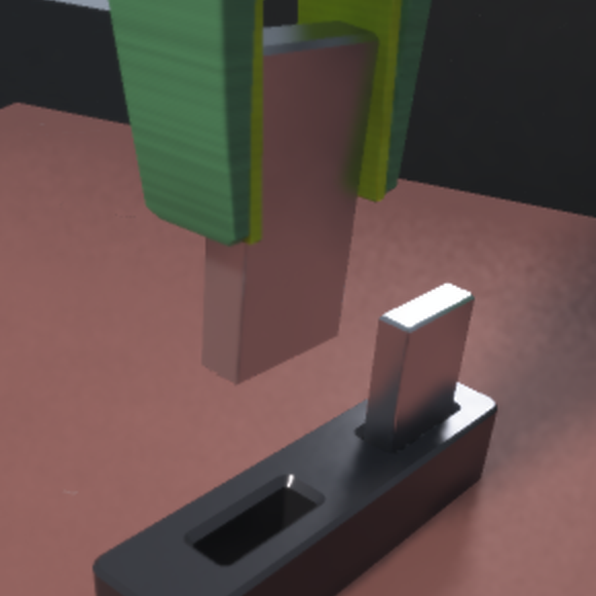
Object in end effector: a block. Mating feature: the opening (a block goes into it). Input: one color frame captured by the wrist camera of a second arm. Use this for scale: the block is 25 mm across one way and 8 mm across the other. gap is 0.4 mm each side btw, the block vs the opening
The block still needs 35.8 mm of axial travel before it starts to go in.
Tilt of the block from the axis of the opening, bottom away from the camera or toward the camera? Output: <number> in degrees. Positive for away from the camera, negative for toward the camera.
1

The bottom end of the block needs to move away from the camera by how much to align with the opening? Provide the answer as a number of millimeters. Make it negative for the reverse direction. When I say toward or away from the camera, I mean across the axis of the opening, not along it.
0

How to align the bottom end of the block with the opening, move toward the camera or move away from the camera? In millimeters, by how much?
0 mm

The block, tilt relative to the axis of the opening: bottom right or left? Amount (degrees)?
left, 2 degrees

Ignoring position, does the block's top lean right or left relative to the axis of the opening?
right
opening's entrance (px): [257, 517]
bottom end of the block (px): [272, 352]
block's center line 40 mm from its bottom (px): [295, 100]
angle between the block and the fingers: 5 degrees
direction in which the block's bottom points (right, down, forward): [-0.16, 0.77, 0.61]
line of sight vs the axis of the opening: 50 degrees
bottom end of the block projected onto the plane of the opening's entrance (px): [263, 518]
